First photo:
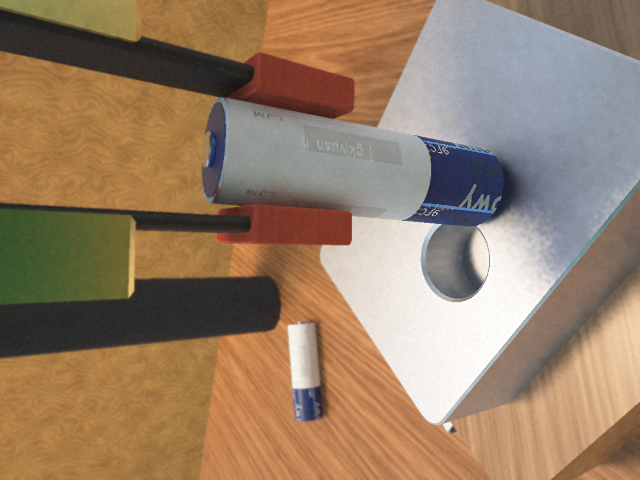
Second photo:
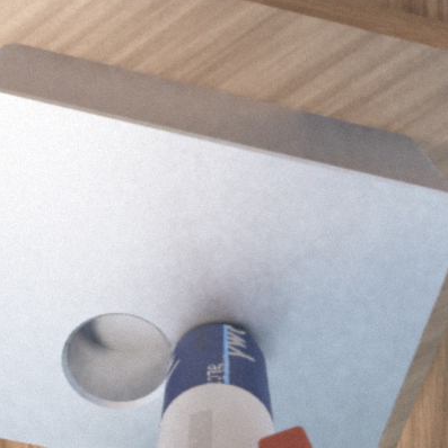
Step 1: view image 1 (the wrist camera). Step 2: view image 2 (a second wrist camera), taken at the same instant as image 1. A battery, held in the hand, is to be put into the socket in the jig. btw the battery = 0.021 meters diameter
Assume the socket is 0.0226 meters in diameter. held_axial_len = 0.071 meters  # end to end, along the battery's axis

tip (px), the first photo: x=473, y=187
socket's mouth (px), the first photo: x=452, y=259
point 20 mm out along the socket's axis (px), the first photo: x=402, y=259
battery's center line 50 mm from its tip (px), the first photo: x=303, y=163
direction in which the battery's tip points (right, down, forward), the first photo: [0.89, 0.06, 0.45]
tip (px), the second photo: x=217, y=369
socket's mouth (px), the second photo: x=118, y=362
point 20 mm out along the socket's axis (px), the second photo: x=107, y=428
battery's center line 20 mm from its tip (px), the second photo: x=216, y=425
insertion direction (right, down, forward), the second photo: [0.00, -0.31, 0.95]
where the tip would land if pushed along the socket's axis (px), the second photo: x=216, y=362
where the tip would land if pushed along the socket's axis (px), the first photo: x=478, y=188

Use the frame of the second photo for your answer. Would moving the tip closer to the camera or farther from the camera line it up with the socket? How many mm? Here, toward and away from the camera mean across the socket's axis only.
farther, 1 mm

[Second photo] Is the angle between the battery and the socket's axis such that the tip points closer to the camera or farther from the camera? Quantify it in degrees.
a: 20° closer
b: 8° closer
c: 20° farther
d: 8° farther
d

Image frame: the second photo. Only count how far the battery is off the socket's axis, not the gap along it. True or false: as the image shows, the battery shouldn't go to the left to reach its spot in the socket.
False

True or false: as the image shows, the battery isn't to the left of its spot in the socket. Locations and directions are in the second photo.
True

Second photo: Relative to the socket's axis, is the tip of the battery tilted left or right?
right

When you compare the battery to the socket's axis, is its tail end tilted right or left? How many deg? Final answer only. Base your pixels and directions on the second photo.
left, 2°
